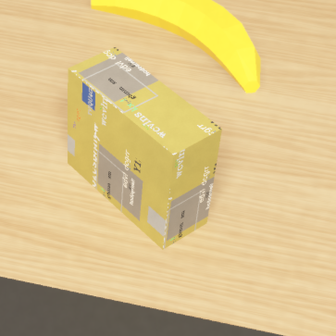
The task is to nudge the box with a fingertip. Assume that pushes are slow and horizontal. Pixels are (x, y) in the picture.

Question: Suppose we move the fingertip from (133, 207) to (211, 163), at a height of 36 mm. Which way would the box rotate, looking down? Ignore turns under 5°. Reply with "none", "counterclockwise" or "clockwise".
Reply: counterclockwise
